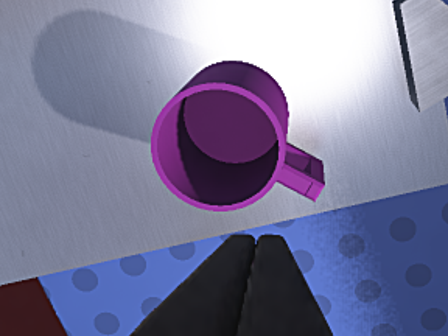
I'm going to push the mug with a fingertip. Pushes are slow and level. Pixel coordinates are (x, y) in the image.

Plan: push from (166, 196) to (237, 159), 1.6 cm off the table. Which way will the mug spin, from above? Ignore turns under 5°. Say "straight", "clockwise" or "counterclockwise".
counterclockwise
